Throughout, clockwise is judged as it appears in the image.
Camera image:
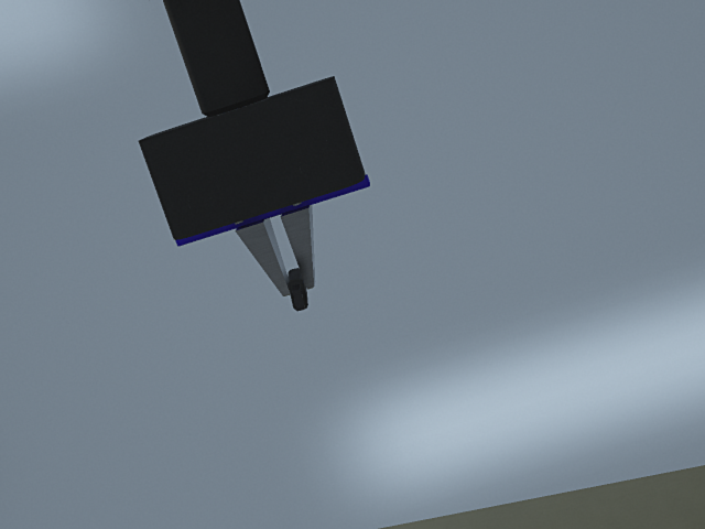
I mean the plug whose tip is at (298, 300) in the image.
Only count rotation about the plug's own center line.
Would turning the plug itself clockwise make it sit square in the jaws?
no
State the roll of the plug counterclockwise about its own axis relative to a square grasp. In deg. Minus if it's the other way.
-7
